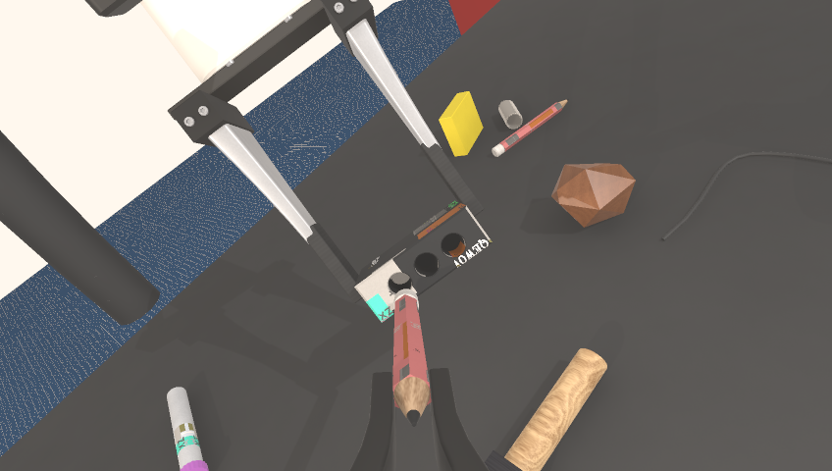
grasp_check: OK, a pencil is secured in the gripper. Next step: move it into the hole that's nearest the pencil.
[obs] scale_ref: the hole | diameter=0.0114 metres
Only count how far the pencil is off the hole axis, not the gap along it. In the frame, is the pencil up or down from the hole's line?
It's down from the line in the frame.
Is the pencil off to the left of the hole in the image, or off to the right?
It's off to the right.
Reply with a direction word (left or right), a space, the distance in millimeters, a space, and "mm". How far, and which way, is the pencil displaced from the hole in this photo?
right 2.6 mm
